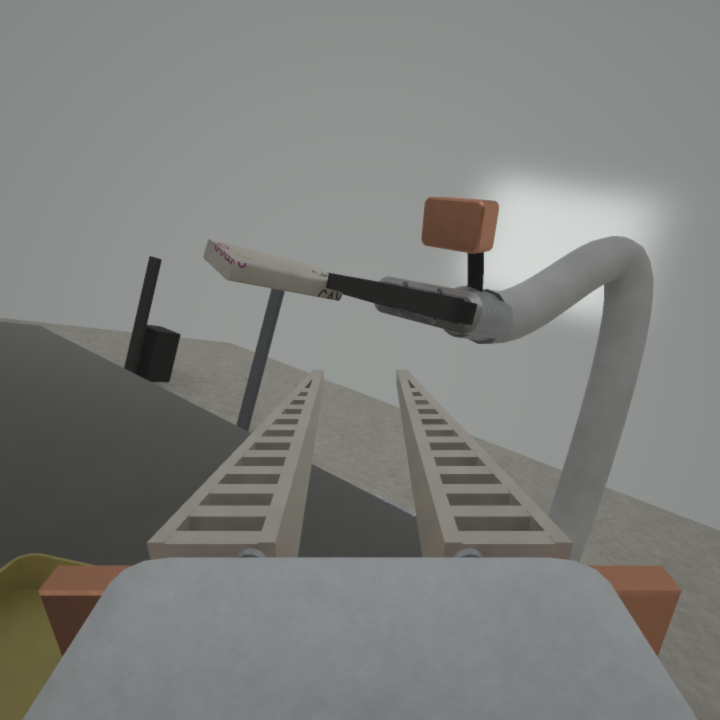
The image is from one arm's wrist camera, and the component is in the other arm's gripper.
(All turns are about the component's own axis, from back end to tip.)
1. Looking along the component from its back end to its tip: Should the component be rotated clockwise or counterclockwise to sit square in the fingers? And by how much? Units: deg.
16° clockwise
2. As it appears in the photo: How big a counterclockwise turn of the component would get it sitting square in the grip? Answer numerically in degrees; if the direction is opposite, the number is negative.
16
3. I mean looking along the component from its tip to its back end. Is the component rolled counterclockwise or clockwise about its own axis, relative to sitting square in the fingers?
clockwise
